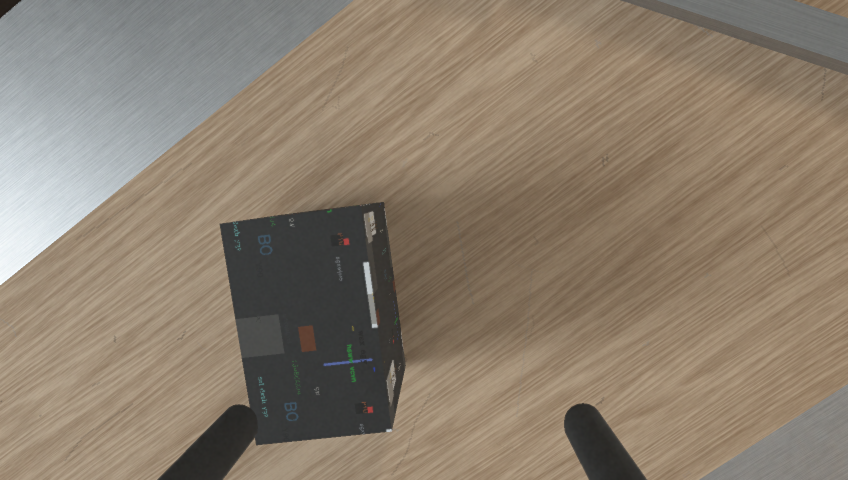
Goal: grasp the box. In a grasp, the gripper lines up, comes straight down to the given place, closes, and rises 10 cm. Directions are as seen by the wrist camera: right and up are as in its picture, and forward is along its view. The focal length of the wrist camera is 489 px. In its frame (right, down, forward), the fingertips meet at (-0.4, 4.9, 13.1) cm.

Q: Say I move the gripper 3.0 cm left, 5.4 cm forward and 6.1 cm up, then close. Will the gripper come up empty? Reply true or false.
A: false

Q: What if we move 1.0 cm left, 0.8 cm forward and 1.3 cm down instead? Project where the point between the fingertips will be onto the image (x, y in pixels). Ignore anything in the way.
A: (375, 458)

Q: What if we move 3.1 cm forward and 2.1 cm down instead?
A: (412, 449)
